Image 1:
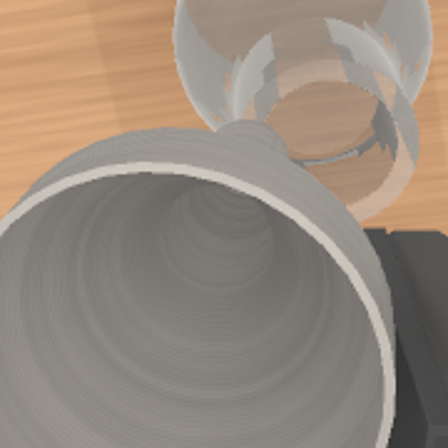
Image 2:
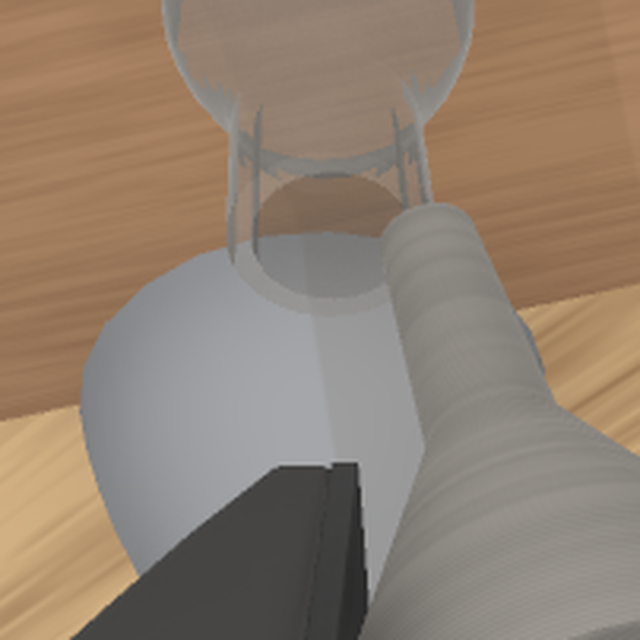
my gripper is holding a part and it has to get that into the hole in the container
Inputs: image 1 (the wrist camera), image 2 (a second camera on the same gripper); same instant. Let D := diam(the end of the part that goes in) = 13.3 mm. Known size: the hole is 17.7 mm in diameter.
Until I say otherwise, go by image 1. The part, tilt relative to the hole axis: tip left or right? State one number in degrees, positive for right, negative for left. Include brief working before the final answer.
Tip at [247, 159]
50 mm back along its center line: [183, 325]
If it were straight, that would be at [261, 365]
The difference has a component of 70.5 px left
At about 11.34 px/mm, that's 70.5 / 11.34 = 6.2 mm
Its tail end leans asin(6.2 / 50) = 7° that way, so its tip points right
Answer: 7
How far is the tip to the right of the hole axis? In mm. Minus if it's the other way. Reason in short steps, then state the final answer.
Tip at [247, 159], hole at [327, 145]
Gap along the axis ≈ 3.0 mm
Pushed straight in, it lands at [246, 151]
Its miss has a component of 80.8 px left
Scale that way ≈ 7.85 px/mm
Offset = 80.8 / 7.85 = 10.3 mm
Answer: -10.3
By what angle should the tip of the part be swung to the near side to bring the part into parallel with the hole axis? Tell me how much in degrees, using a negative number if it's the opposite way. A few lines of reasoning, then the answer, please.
Tip at [247, 159]
50 mm back along its center line: [183, 325]
If it were straight, that would be at [261, 365]
The difference has a component of 46.8 px to the near side
At about 10.06 px/mm, that's 46.8 / 10.06 = 4.7 mm
Its tail end leans asin(4.7 / 50) = 5° that way, so its tip points to the far side
Answer: 5
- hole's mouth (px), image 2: [332, 238]
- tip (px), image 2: [427, 240]
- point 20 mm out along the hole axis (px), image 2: [339, 363]
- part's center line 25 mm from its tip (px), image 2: [486, 411]
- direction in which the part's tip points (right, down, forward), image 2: [-0.26, -0.71, 0.66]
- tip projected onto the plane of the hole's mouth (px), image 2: [425, 223]
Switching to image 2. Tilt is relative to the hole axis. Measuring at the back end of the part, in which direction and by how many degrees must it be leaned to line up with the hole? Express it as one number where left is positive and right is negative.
+8°
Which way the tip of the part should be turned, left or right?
It should be turned to the right.
